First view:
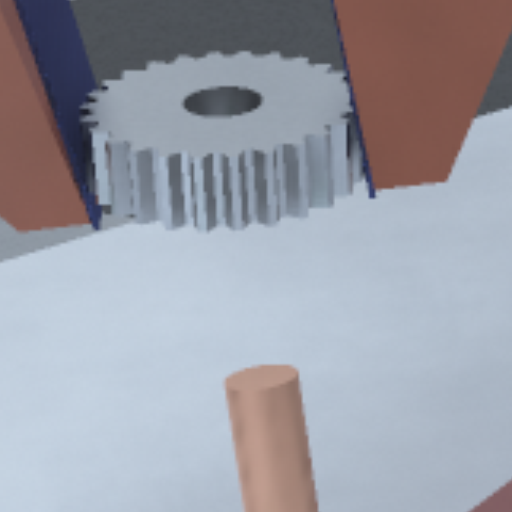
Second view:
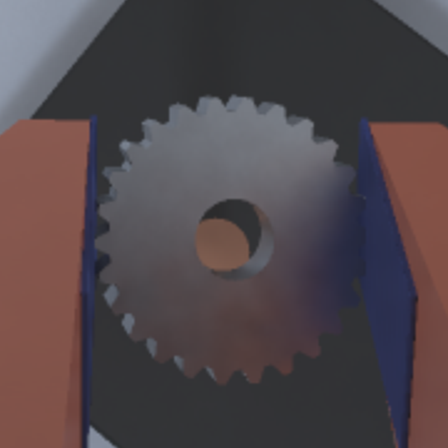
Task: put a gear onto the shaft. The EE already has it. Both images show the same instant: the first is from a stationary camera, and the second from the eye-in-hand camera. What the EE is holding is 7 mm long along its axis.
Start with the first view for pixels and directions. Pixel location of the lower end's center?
(227, 172)
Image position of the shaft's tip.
(261, 377)
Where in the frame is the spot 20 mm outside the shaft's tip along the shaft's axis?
(231, 181)
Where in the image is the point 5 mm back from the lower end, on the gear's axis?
(224, 124)
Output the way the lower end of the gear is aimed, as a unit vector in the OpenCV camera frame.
[0.00, 0.91, 0.42]
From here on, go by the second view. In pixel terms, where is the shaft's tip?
(216, 252)
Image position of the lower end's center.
(223, 231)
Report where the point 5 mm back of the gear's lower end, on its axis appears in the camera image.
(231, 236)
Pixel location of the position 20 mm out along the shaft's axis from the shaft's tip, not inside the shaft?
(226, 240)
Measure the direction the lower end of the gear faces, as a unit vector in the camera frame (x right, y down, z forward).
[-0.09, 0.13, 0.99]
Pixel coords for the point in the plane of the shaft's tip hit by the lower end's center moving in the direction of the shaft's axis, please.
(213, 244)
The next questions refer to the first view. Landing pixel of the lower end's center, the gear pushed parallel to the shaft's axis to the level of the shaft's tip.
(258, 374)
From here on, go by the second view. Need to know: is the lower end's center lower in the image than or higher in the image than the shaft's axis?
Higher
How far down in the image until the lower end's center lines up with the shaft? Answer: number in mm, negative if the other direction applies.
0.8
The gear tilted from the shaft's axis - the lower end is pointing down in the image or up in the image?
Up
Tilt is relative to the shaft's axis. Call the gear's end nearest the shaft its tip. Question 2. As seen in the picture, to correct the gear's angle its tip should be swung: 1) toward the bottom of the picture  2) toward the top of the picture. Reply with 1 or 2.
1
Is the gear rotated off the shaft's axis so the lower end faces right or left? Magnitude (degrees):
Left, 5.5°
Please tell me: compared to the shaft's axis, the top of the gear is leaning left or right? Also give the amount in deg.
Right, 5.5°
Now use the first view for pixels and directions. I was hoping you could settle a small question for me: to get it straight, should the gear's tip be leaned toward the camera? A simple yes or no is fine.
Yes
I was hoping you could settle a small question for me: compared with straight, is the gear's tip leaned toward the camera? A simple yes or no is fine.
No
